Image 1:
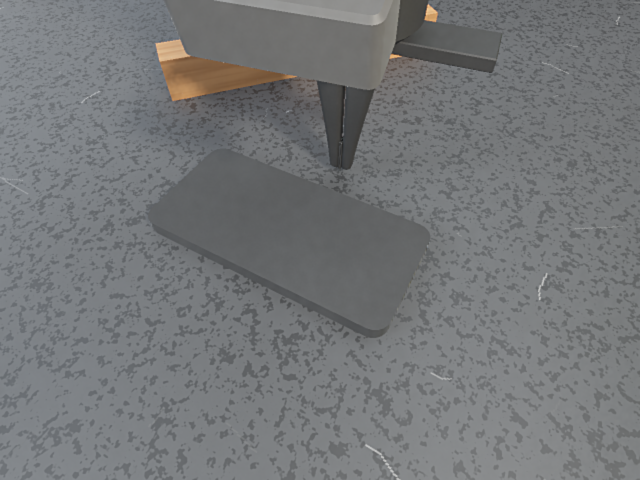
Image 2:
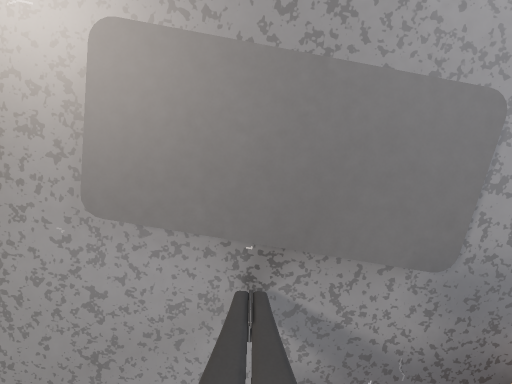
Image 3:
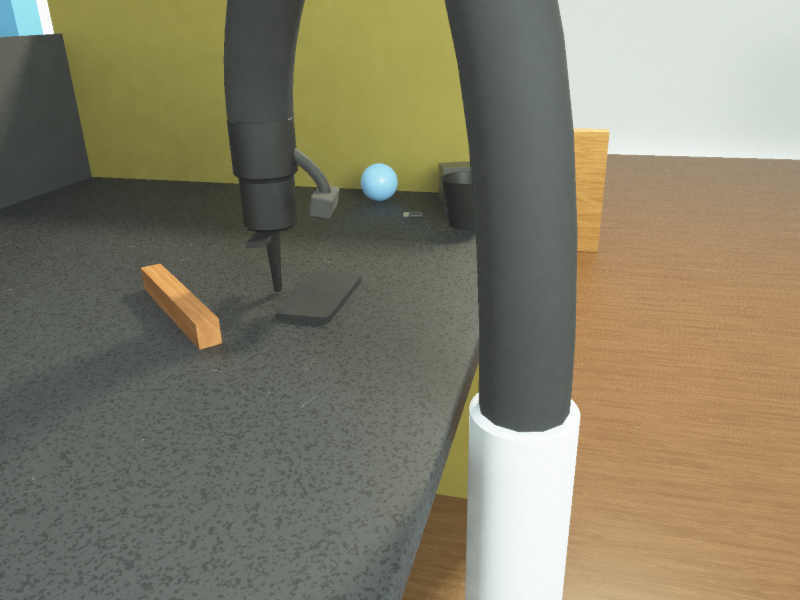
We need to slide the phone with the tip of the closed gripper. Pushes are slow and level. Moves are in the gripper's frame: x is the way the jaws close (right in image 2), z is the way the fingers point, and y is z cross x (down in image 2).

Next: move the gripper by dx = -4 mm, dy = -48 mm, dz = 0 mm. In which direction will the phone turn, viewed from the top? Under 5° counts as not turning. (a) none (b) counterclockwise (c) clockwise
c

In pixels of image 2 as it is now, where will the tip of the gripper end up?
(242, 178)

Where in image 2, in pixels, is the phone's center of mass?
(286, 155)

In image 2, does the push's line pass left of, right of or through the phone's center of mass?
Left of it

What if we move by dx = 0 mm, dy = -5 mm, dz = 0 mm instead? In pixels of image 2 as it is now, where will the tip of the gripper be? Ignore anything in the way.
(251, 286)

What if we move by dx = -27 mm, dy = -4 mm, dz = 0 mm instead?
(183, 286)
